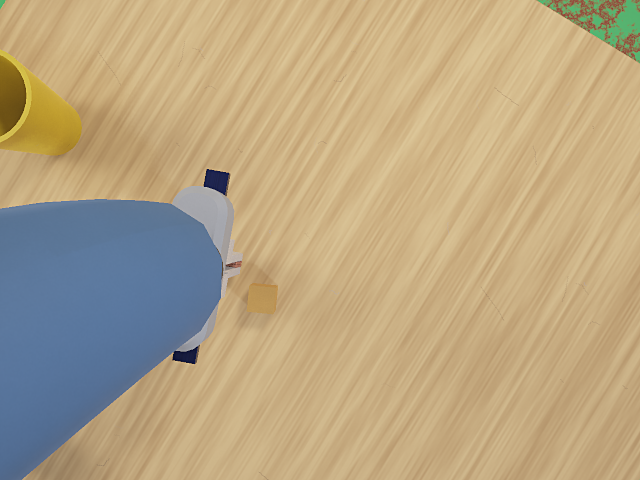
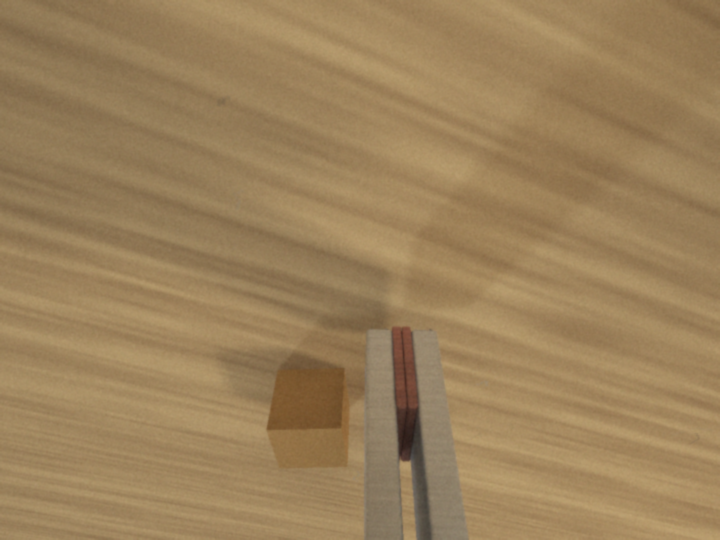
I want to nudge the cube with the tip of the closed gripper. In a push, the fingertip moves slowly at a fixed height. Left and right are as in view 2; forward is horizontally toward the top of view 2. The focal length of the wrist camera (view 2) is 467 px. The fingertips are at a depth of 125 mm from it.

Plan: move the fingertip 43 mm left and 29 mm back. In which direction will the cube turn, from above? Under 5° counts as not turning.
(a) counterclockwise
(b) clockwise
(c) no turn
a

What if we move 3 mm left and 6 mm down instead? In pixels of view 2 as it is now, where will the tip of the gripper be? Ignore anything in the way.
(388, 337)

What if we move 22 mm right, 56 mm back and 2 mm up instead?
(454, 468)
